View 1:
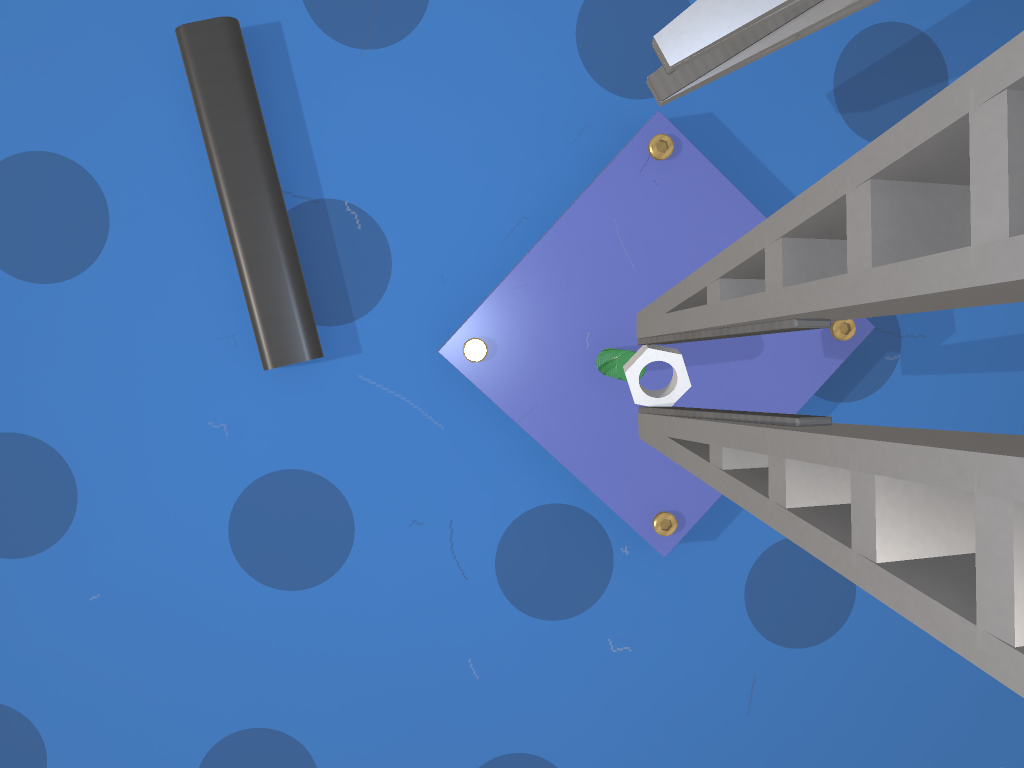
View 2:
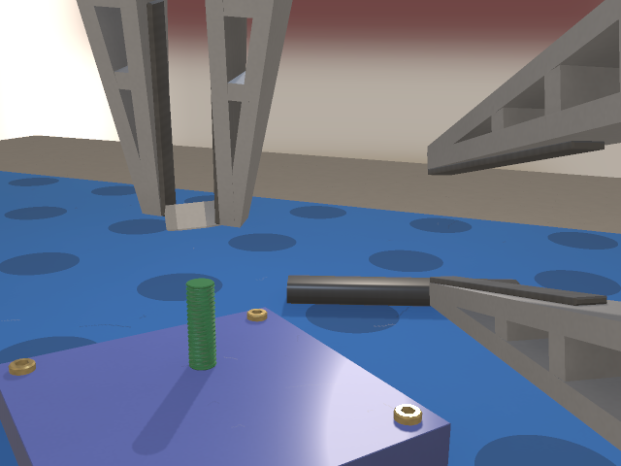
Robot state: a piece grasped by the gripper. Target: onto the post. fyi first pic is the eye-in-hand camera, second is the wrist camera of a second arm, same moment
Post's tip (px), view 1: [631, 366]
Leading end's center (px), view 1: [654, 372]
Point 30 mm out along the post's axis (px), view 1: [682, 377]
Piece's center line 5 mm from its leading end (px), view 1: [657, 379]
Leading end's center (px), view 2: [194, 228]
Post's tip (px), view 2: [200, 282]
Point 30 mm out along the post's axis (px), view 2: [195, 136]
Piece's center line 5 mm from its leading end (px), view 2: [191, 203]
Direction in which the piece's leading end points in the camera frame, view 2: [0.10, 0.99, 0.06]
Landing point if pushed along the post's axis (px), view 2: [196, 283]
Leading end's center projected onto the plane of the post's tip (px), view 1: [636, 368]

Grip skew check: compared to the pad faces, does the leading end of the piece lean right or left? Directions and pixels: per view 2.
Right

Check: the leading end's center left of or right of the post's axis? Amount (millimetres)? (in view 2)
Left, 1 mm

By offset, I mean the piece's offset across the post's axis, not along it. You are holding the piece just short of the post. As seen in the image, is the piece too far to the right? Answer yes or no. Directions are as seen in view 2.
No

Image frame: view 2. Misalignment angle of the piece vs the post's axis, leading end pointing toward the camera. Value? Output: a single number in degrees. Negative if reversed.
+12

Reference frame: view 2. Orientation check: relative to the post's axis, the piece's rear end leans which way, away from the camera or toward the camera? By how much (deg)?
Away, 12°

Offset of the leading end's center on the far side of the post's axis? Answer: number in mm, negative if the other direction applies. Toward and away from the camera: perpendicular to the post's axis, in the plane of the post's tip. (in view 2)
-1

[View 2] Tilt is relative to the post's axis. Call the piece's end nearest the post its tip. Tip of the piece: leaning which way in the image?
Right

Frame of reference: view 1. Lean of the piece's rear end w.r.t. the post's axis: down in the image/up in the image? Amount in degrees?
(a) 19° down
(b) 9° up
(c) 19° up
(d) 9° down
d

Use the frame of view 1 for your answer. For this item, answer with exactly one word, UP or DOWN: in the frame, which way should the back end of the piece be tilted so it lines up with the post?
UP
